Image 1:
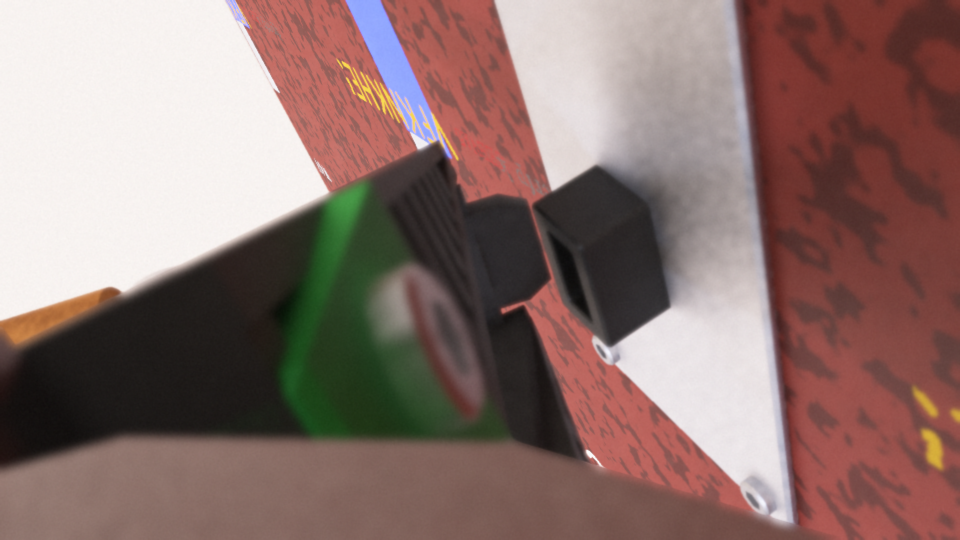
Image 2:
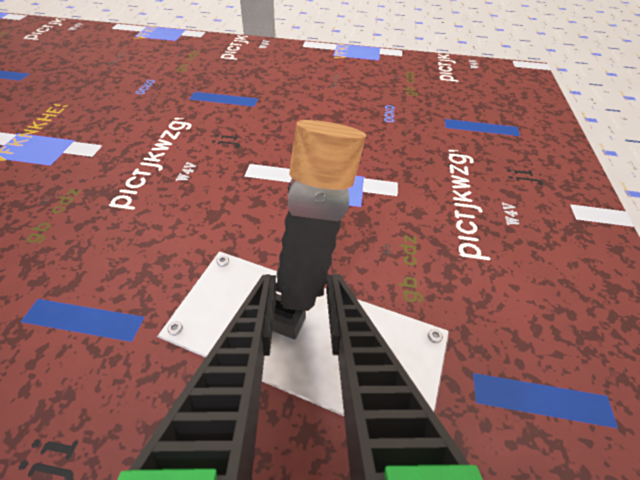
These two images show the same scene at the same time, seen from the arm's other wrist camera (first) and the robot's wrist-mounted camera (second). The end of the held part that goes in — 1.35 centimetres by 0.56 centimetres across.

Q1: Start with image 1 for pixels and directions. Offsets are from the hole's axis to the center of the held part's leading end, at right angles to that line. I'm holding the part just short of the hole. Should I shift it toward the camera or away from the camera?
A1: I should shift it away from the camera.
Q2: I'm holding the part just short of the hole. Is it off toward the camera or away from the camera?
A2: It's off toward the camera.
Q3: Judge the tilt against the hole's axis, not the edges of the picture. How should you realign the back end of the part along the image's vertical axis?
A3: Tilt it down
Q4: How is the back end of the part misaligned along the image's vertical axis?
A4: Tilted up
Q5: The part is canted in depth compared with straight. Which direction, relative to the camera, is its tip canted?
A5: Toward the camera
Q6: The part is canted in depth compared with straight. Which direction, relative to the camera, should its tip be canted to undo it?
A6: Away from the camera
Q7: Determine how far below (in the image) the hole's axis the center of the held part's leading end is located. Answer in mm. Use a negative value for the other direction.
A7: -6.5
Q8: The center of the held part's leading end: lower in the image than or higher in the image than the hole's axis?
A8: higher
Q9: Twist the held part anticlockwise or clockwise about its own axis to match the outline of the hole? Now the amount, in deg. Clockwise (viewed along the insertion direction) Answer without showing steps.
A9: 23 deg clockwise
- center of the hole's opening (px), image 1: [570, 278]
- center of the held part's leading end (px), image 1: [539, 238]
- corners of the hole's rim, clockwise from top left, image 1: [546, 229], [571, 252], [593, 324], [568, 301]
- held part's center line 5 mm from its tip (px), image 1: [501, 250]
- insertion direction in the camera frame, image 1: [0.83, -0.52, 0.20]
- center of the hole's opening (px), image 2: [278, 307]
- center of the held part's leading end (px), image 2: [296, 306]
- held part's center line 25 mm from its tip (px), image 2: [306, 254]
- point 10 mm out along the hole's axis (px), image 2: [277, 293]
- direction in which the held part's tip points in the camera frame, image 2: [-0.17, 0.85, 0.50]
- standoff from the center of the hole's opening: 1.5 mm
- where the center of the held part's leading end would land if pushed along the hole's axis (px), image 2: [296, 308]
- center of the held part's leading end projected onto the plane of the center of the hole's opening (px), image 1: [548, 232]
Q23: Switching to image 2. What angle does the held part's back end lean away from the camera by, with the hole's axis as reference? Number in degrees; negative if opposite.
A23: +18
